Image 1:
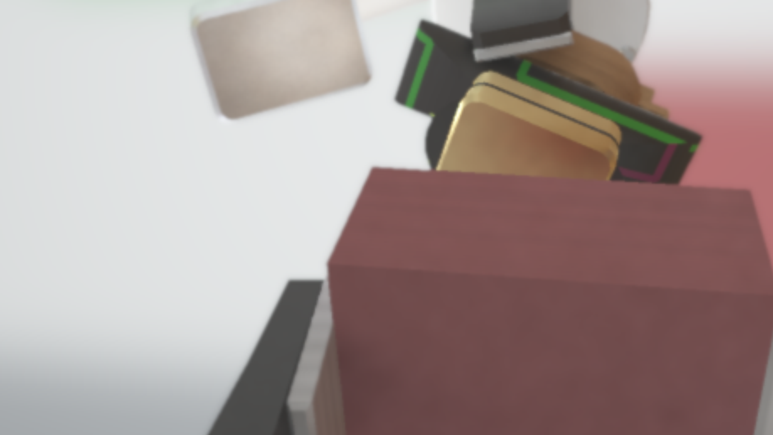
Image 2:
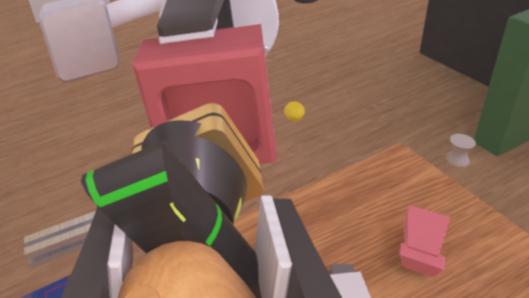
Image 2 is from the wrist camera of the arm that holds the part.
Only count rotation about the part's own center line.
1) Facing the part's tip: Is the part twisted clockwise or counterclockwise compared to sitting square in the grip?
clockwise
